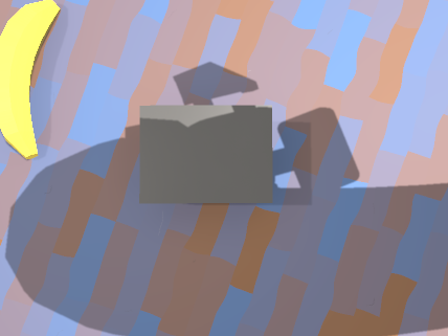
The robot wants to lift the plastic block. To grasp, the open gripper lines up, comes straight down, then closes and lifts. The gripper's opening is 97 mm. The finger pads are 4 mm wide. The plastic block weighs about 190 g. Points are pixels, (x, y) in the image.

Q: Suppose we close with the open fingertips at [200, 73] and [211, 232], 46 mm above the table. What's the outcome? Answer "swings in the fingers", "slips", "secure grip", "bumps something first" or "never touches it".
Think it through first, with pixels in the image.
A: Way in: clear.
Between the pads: nothing. They close 3 mm short of it.
Answer: never touches it
